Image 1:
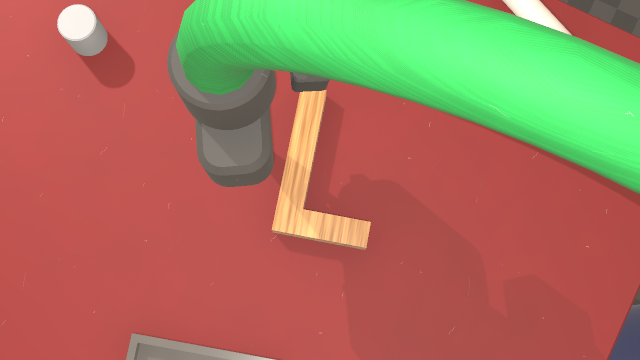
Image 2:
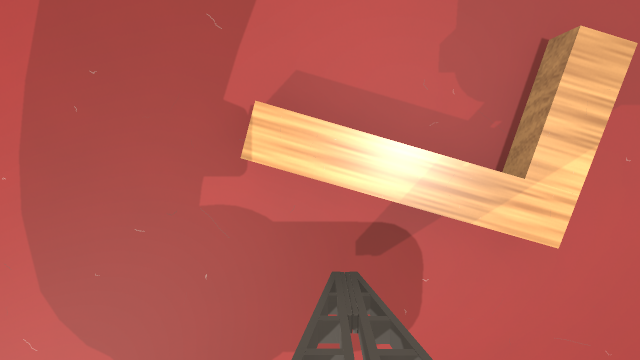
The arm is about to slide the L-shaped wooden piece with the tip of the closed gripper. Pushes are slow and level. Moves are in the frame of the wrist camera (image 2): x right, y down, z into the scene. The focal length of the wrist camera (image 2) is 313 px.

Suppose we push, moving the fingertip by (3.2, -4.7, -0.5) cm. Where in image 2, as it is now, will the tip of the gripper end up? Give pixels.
(429, 160)

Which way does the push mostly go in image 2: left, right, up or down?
up

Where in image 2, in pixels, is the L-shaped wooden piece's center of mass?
(453, 156)

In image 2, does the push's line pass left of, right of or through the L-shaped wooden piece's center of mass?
Left of it

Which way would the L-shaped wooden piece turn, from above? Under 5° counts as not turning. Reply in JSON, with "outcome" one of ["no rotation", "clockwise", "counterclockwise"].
{"outcome": "clockwise"}
